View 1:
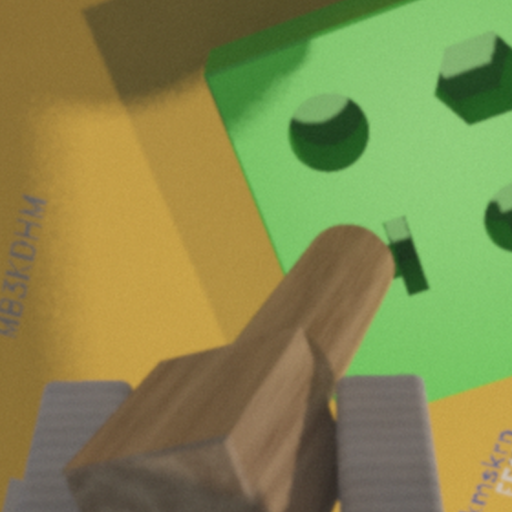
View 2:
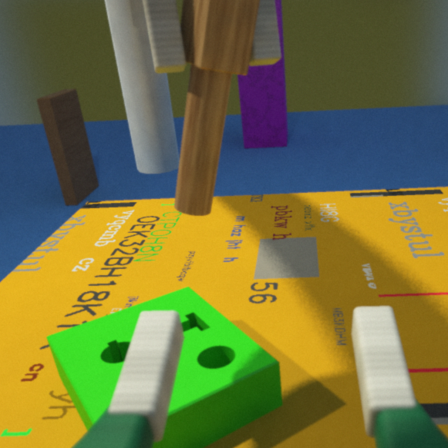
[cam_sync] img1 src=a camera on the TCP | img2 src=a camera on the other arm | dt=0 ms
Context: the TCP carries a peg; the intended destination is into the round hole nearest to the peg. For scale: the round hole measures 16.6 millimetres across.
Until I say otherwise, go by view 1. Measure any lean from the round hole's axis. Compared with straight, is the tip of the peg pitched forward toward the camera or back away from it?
The tip is pitched back away from the camera.

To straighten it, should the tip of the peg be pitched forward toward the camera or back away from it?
The tip should be pitched forward toward the camera.

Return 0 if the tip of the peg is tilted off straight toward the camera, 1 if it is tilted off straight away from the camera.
1

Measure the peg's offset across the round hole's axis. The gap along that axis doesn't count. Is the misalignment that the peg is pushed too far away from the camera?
Yes

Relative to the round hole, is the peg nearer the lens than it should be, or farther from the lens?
Farther

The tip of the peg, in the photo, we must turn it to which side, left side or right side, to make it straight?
left

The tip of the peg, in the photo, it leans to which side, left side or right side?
right

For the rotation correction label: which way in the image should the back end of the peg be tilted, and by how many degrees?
Right, 14.1°
